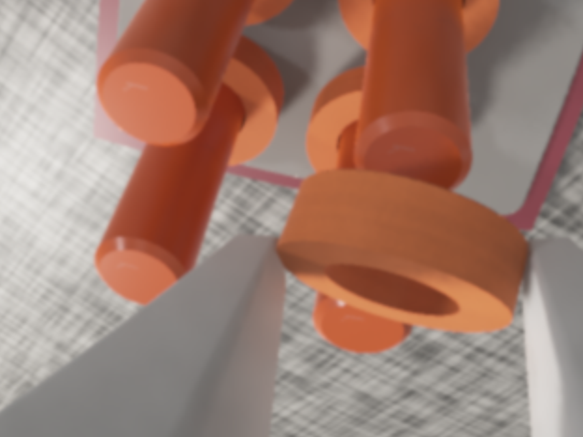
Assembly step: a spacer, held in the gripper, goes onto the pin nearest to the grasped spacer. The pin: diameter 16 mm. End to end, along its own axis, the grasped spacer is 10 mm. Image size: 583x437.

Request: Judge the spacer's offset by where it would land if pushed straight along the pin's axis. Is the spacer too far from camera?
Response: Yes

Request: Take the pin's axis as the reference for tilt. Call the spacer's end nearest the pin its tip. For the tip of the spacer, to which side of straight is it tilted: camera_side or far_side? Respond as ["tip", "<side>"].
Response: ["tip", "camera_side"]

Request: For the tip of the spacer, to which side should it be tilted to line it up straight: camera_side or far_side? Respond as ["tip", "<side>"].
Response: ["tip", "far_side"]

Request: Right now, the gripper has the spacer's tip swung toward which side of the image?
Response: Right

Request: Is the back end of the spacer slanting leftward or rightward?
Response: It slants leftward.

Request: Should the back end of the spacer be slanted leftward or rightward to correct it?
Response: It should be slanted rightward.
